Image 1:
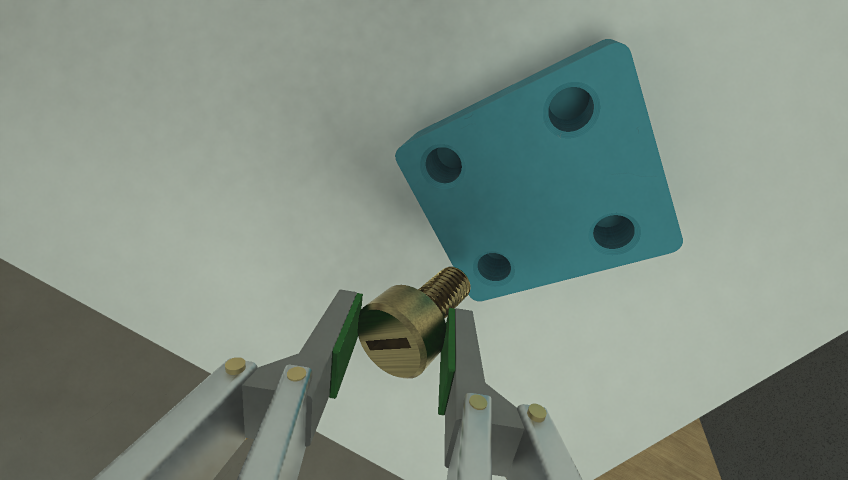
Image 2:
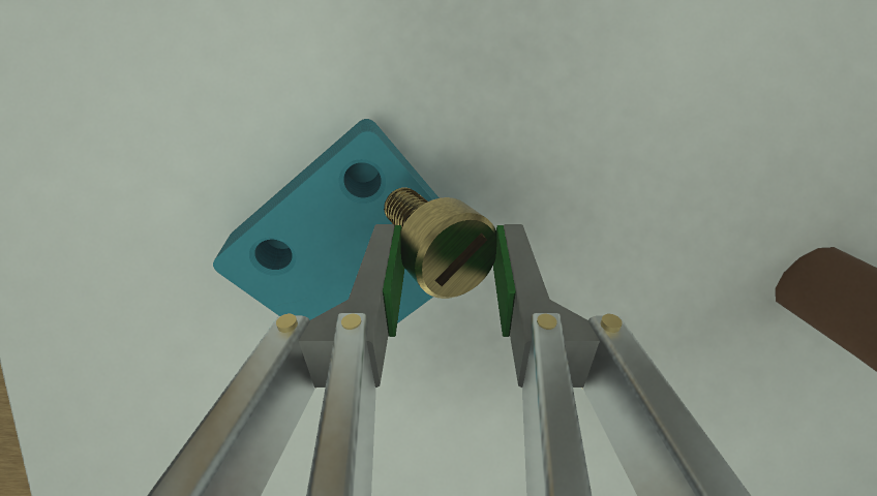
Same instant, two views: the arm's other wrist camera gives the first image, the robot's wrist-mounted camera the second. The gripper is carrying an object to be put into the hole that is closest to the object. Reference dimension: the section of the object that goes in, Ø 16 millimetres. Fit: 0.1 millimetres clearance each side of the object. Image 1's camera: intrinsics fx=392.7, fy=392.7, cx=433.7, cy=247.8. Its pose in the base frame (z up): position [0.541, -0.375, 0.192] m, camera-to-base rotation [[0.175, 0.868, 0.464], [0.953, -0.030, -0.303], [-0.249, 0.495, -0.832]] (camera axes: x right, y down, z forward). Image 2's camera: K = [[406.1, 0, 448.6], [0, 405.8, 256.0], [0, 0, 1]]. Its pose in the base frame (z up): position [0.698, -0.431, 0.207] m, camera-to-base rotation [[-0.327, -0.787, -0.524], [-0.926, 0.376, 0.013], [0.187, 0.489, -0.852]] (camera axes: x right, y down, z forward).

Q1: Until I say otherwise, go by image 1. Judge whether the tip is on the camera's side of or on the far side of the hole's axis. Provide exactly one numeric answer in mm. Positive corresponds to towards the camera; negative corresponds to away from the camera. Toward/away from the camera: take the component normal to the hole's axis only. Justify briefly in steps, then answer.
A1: Image 1: tip at (455, 282), hole at (493, 269)
Image 2: tip at (401, 205), hole at (362, 182)
Let g be the gap along the axis, d the offset away from image 1's camera, and s the offset to the right in image 1
s ≈ -15.1 mm
In image 1 it looks 9.2 mm out along the axis: 0.55 g + 0.83 d + 0.06 s = 9.2
In image 2 it looks 8.9 mm out along the axis: 0.33 g - 0.94 d + 0.06 s = 8.9
Solving: g = 22.3 mm, d = -2.6 mm
Answer: 2.6
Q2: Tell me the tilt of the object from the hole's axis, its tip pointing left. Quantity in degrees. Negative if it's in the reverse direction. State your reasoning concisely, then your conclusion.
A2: Tip at (455, 282)
30 mm back along its center line: (416, 317)
If it were straight, that would be at (438, 327)
The difference has a component of 24.3 px left
At about 2.66 px/mm, that's 24.3 / 2.66 = 9.1 mm
Its back end leans asin(9.1 / 30) = 18° that way, so its tip points right
Answer: -18
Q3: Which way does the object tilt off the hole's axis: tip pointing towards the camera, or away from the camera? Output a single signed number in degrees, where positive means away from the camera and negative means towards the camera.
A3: 1
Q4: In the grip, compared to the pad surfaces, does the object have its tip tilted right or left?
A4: Right
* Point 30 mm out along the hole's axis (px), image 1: (484, 308)
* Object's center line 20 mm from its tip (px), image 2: (423, 224)
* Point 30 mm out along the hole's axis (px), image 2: (363, 208)
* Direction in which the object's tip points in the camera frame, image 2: [-0.48, -0.45, 0.75]
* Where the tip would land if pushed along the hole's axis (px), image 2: (397, 186)
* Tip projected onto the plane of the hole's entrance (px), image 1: (464, 256)
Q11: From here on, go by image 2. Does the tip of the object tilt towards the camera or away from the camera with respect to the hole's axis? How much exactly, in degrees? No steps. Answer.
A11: 2° towards
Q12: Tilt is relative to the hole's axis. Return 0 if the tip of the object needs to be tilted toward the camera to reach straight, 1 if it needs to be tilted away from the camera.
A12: 1
